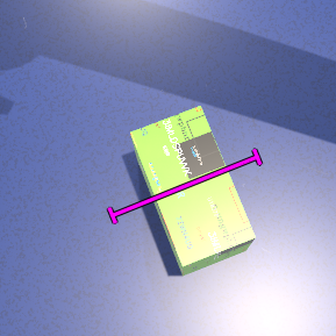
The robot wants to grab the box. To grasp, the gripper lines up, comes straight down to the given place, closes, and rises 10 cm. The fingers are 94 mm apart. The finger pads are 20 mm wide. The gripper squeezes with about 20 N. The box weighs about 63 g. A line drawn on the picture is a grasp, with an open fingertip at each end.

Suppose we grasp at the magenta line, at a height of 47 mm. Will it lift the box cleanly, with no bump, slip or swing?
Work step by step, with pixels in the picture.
Open fingertips: (112, 215) and (257, 157)
Way in: clear.
The fingers overlap it by 22 mm from their tips.
Width at the pads: 43 mm
Once gripped, the pads press on it head-on.
Weight: about 63 g
Center of mass: (191, 195), 4 mm horizontally from the middle of where it's gripped
The pads can hold that.
Answer: Yes
